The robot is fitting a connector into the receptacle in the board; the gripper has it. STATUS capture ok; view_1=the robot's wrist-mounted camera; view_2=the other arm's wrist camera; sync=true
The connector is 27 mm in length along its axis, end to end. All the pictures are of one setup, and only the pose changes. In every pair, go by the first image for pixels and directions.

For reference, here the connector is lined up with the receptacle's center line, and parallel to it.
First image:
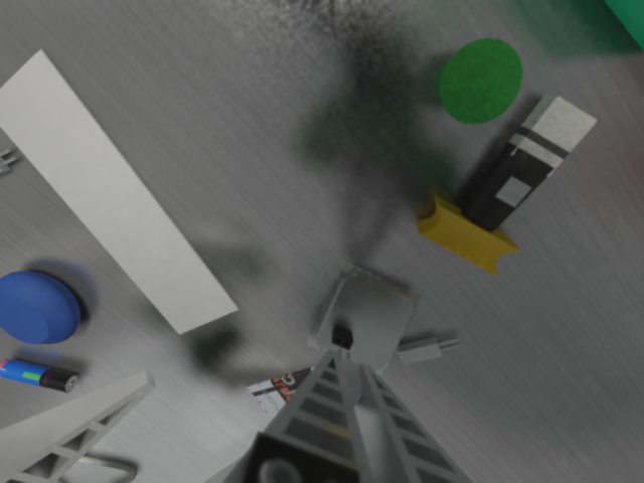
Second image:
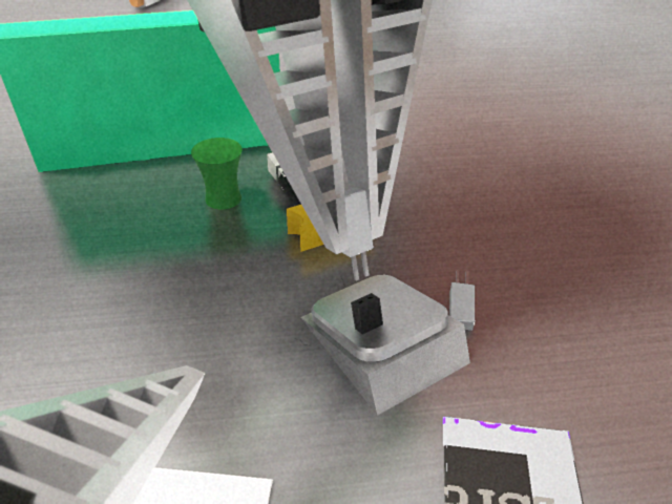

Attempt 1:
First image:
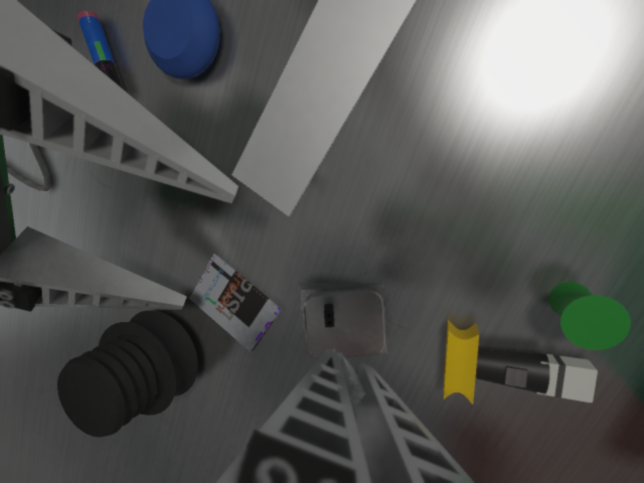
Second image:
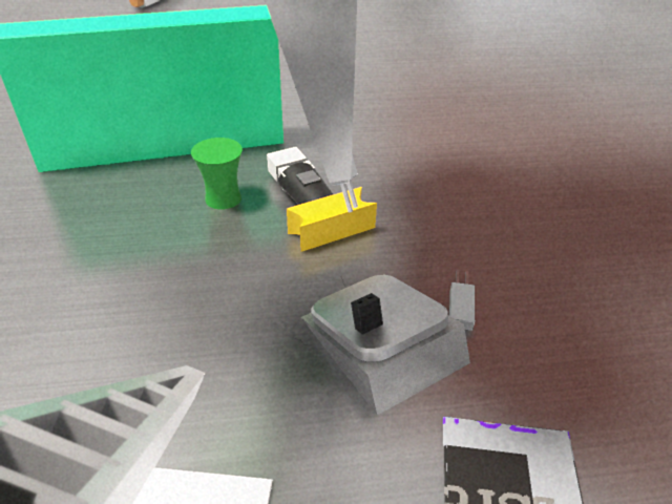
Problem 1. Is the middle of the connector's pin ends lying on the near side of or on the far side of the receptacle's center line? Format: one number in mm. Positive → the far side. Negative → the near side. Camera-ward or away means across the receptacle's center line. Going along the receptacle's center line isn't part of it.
2.0

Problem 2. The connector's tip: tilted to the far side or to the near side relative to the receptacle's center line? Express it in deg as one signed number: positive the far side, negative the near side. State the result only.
3.7

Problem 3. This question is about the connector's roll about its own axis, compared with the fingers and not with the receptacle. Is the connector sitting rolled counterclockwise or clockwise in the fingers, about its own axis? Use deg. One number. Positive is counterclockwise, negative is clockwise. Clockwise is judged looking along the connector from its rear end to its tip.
-28.9

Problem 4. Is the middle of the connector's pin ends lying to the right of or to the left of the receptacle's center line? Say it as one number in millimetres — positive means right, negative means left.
2.7
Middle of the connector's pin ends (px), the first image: (337, 353)

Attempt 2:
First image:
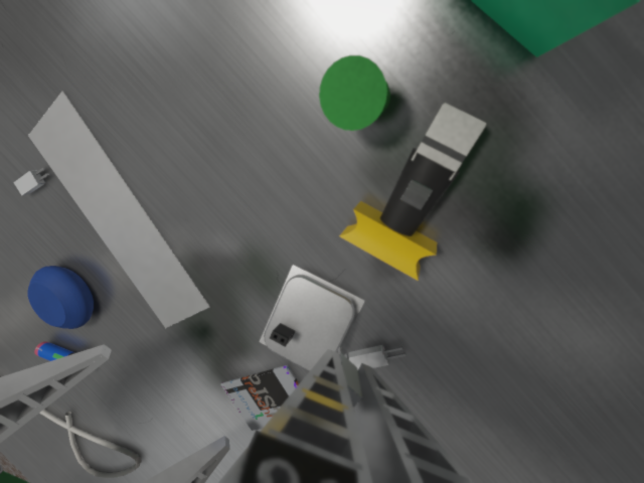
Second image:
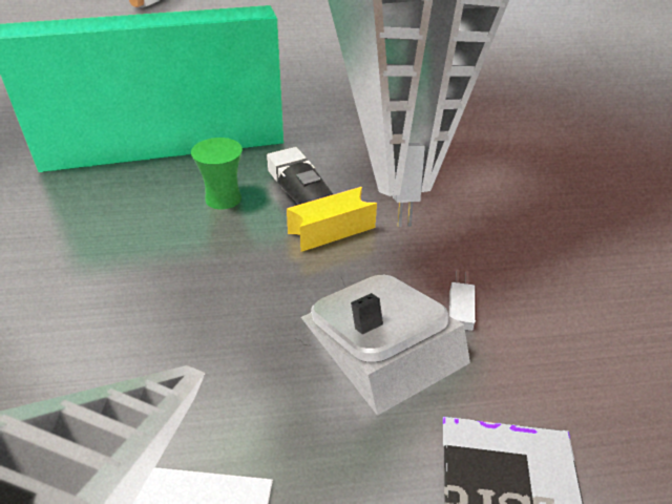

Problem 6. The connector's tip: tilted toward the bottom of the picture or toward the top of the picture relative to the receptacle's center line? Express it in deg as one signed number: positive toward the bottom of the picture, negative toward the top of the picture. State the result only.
-4.8

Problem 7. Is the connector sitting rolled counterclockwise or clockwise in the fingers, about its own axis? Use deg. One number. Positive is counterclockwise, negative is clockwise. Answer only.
-19.5

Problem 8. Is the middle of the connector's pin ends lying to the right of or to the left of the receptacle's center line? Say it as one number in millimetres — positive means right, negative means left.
29.7
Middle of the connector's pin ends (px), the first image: (343, 351)

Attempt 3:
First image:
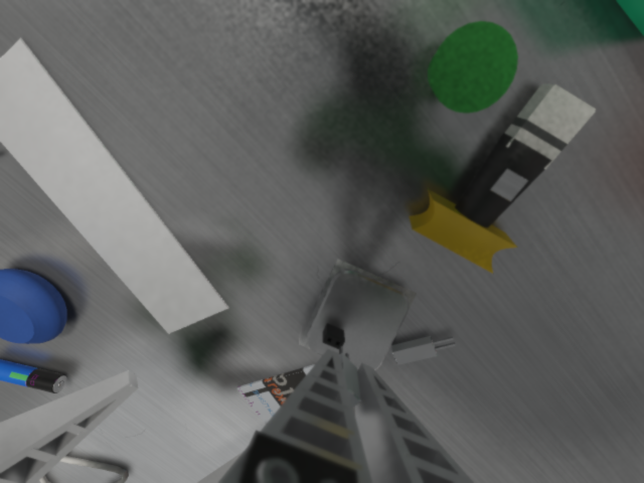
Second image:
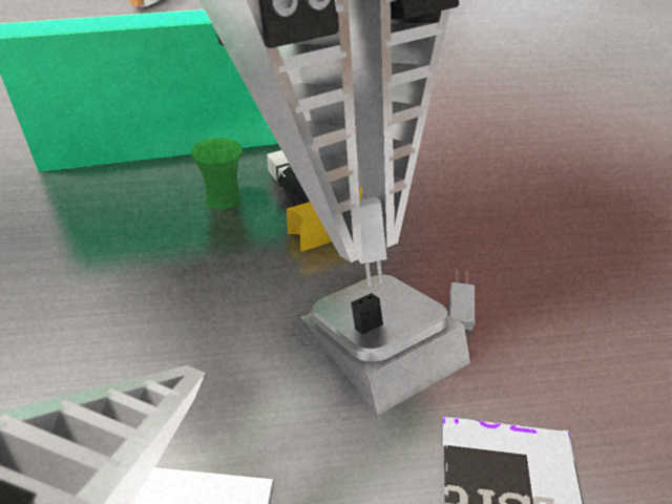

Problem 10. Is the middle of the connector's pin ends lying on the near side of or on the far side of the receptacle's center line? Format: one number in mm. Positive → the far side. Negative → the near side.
2.1

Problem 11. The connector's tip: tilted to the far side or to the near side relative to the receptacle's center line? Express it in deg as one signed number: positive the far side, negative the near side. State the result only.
-1.8

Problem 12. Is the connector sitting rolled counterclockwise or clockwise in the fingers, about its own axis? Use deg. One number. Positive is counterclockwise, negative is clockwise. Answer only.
-24.6

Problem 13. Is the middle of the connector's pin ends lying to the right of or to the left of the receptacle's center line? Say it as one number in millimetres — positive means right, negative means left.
3.7
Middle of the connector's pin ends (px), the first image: (344, 350)

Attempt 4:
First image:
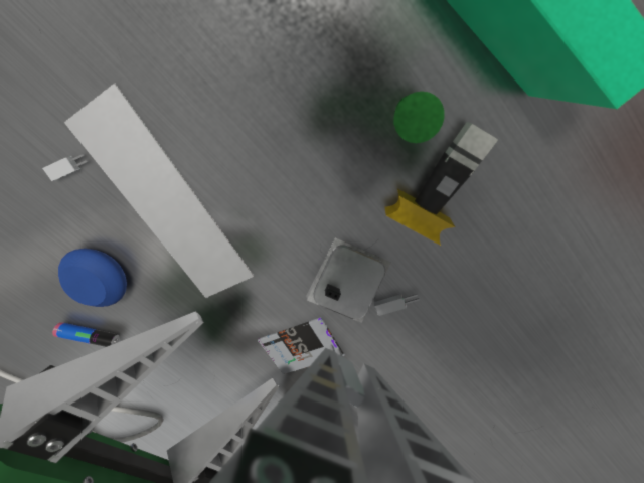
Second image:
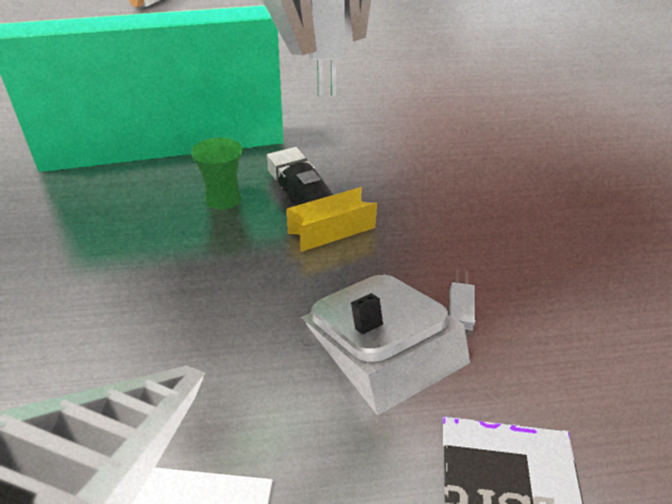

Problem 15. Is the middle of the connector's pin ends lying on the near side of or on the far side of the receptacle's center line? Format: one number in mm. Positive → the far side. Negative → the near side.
-0.9

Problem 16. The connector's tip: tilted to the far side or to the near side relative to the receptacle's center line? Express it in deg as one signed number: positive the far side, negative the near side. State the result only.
-5.1

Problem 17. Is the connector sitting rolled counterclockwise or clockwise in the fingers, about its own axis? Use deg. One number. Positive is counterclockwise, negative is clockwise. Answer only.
-14.0

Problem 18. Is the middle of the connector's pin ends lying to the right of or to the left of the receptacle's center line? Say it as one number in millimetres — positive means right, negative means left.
-2.3
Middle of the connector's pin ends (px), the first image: (334, 348)
